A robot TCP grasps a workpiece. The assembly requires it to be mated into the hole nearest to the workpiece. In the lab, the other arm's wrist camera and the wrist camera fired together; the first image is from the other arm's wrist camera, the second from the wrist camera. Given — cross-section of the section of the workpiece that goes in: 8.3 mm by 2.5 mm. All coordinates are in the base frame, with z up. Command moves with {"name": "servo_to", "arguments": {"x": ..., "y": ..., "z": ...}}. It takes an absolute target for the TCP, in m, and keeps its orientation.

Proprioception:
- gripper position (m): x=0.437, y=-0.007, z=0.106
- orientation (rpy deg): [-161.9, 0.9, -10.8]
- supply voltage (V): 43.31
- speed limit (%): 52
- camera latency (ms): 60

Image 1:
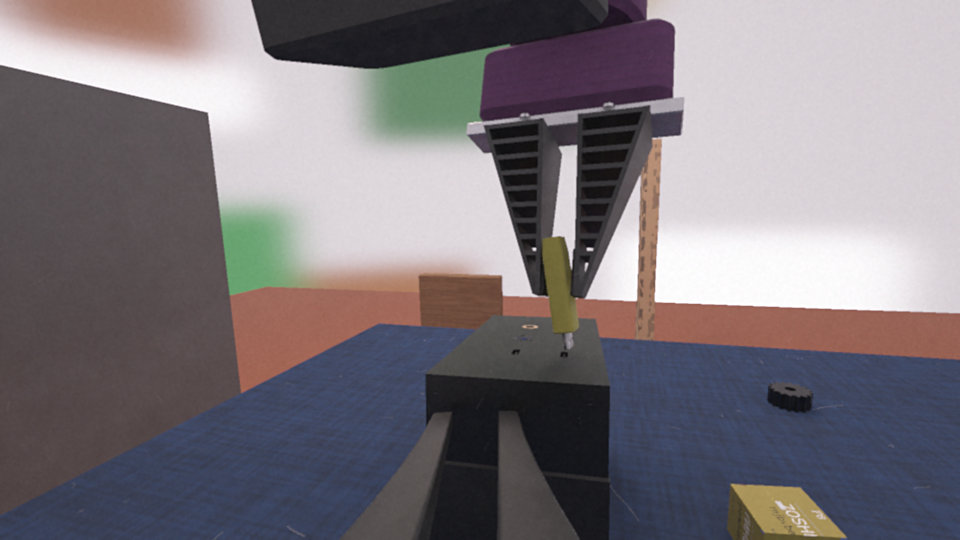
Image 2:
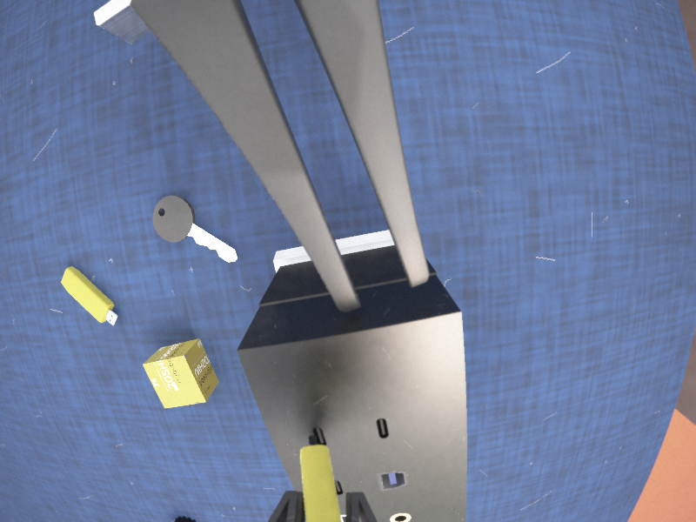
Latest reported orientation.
[-161.9, 0.9, -10.8]
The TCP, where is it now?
x=0.437, y=-0.007, z=0.106
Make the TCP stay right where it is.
{"name": "servo_to", "arguments": {"x": 0.437, "y": -0.007, "z": 0.106}}
